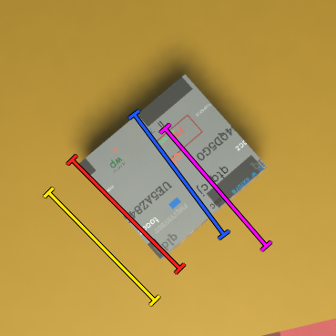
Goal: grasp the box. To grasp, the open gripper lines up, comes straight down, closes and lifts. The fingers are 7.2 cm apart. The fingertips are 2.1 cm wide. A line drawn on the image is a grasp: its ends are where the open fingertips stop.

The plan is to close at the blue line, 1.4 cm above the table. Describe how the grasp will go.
It's held firmly, and lifts cleanly.
